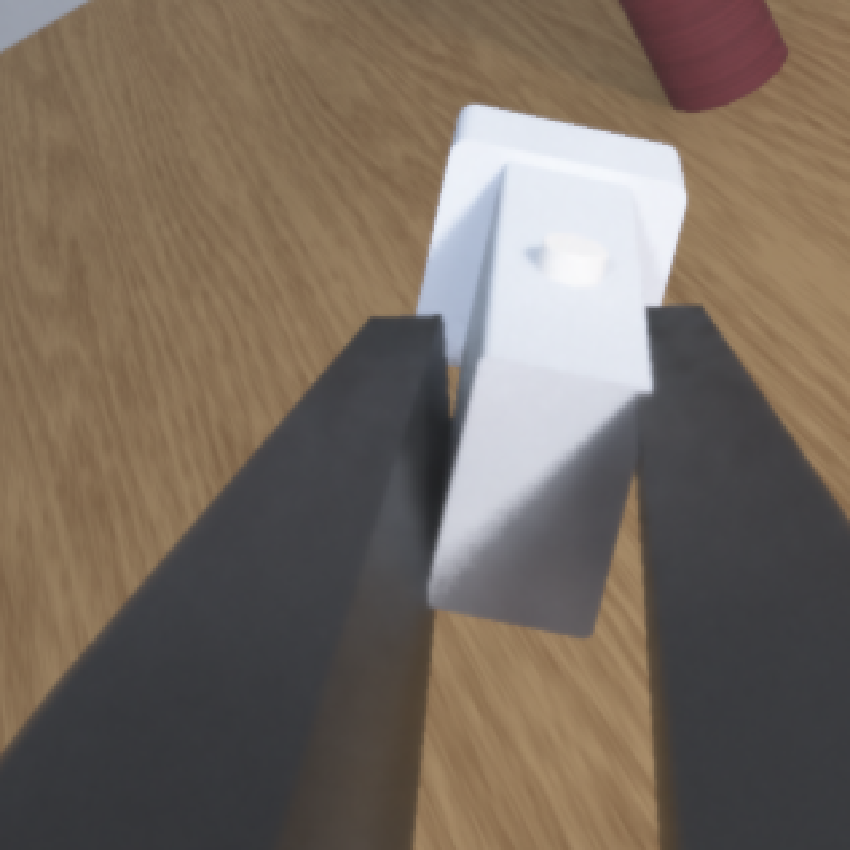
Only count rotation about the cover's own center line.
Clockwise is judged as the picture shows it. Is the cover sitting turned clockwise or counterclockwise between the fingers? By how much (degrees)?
clockwise, 15°
